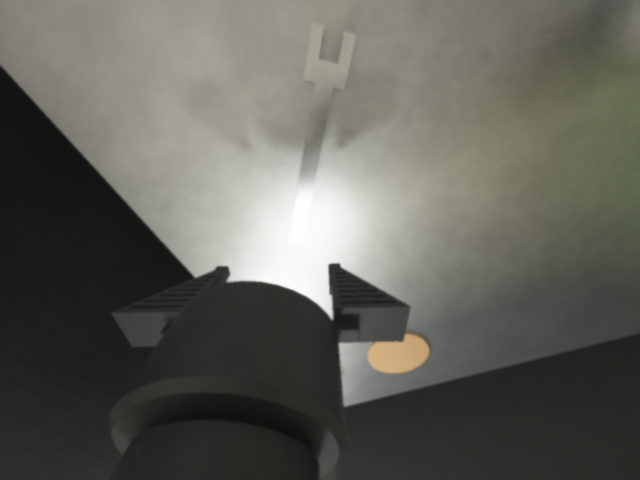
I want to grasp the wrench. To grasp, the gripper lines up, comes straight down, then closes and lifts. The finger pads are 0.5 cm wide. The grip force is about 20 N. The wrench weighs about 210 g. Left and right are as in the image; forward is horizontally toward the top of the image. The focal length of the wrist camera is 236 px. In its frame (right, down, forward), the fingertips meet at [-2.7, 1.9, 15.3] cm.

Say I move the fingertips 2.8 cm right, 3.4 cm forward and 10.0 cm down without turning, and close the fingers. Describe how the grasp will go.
It's held firmly, and lifts cleanly.

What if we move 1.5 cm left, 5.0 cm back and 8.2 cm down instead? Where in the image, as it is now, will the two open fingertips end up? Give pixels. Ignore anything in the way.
[250, 262] and [310, 260]

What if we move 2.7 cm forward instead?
[221, 232] and [328, 229]

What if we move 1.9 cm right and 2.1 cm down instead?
[264, 253] and [352, 250]

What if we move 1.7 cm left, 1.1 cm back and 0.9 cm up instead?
[201, 292] and [301, 289]

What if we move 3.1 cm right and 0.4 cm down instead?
[278, 266] and [375, 264]

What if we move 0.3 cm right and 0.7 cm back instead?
[236, 279] and [332, 276]

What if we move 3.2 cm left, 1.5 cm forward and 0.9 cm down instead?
[181, 243] and [279, 240]
